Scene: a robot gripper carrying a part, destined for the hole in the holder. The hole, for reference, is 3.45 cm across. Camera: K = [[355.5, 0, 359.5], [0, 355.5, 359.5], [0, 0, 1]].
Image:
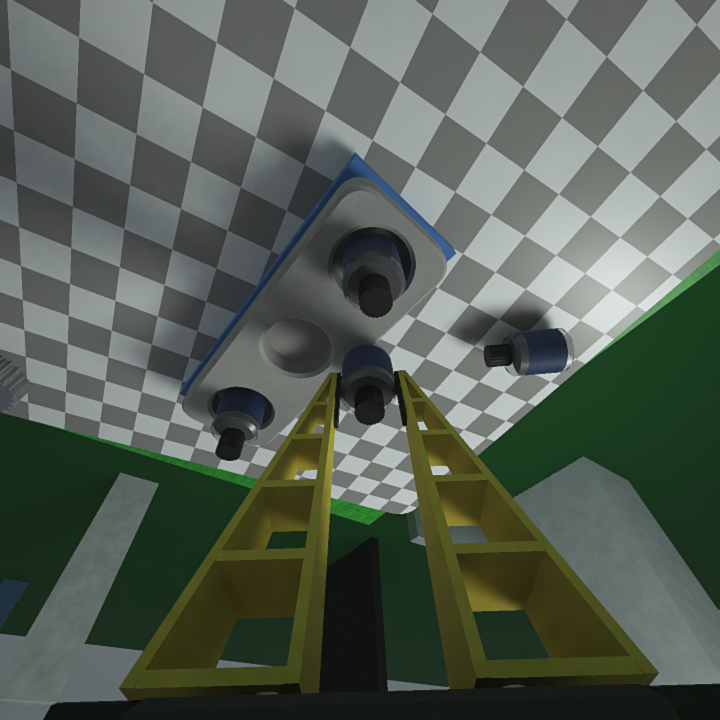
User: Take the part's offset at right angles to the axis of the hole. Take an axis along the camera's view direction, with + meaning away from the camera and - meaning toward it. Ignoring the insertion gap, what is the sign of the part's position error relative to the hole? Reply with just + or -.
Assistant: +
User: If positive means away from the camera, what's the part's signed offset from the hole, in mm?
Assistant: +4.1 mm
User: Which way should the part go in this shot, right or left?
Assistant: It should go left.
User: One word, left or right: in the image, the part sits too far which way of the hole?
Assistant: right
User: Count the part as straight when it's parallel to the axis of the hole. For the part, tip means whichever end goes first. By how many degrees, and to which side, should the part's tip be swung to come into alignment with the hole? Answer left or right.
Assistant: 2 degrees, left
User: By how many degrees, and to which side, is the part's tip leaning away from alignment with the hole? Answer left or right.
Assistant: 2 degrees, right
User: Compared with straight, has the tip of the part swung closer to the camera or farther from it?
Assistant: farther
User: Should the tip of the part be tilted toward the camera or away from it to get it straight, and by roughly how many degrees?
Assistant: Toward the camera, 10°
